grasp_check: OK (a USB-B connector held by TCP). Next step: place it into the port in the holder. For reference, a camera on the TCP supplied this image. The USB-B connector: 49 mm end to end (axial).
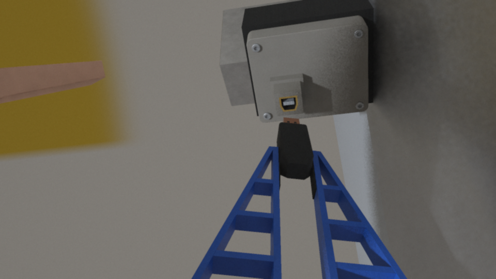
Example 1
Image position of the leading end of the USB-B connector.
[290, 124]
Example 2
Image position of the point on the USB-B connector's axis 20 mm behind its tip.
[292, 141]
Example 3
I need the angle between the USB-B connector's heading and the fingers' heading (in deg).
8
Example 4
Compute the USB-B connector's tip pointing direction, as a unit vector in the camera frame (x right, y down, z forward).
[0.03, -0.44, 0.90]
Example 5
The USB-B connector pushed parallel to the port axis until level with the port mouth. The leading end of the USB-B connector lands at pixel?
[288, 96]
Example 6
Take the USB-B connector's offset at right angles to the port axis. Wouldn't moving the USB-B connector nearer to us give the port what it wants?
No
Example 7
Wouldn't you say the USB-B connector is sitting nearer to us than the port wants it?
Yes
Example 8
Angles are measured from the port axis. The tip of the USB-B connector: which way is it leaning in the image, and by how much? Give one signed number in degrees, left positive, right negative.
2°
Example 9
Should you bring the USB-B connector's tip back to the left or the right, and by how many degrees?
The right, 2°
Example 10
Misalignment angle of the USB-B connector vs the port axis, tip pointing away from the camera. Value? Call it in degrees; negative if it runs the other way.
8
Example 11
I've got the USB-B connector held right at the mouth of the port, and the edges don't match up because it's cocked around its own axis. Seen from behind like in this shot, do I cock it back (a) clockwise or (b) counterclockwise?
b
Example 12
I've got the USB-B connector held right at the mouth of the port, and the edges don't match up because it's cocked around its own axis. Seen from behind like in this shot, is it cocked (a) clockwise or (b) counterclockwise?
a
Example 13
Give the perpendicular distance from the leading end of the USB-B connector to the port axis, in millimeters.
5
